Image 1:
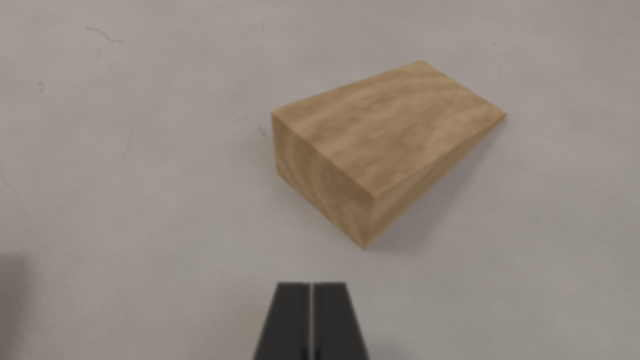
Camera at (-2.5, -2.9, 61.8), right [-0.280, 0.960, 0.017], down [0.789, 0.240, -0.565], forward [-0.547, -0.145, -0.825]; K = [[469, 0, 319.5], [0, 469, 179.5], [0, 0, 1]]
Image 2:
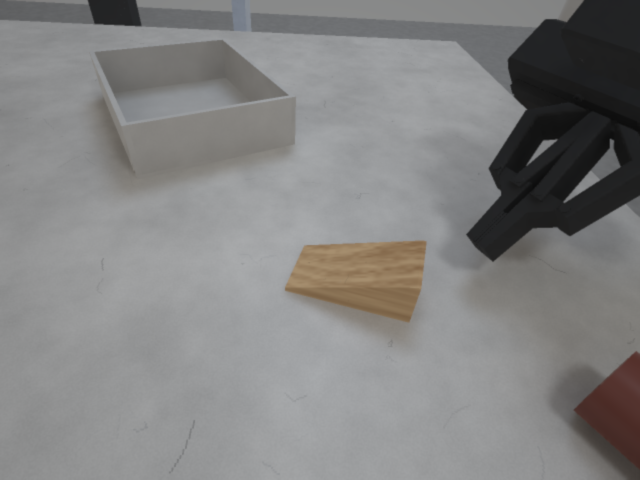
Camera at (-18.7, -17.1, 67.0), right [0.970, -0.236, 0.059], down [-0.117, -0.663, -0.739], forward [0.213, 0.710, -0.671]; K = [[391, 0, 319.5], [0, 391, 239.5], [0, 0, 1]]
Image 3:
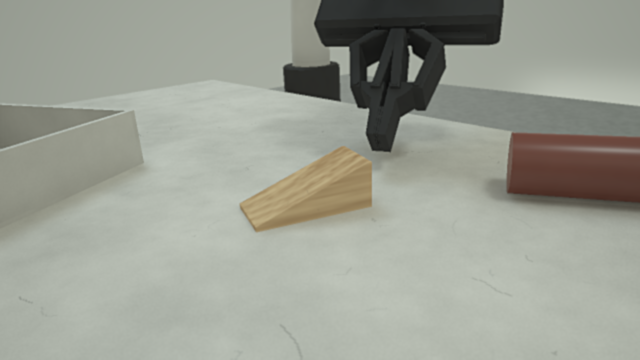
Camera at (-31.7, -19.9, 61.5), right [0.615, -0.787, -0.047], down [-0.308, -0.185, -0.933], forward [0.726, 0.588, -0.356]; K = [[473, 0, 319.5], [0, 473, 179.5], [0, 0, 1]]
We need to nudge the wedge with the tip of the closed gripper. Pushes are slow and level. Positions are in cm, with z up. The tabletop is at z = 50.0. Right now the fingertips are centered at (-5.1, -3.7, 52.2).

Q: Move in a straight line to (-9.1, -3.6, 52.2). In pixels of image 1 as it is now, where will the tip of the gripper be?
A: (362, 181)

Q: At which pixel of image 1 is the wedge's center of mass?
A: (380, 142)

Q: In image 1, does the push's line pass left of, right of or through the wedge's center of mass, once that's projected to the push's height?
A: Through it

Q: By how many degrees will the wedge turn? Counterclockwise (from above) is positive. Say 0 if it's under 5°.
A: 0

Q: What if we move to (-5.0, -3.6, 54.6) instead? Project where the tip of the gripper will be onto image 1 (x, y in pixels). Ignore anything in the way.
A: (317, 301)

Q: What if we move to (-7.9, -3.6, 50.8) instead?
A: (345, 246)

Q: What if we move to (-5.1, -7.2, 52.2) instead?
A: (153, 288)
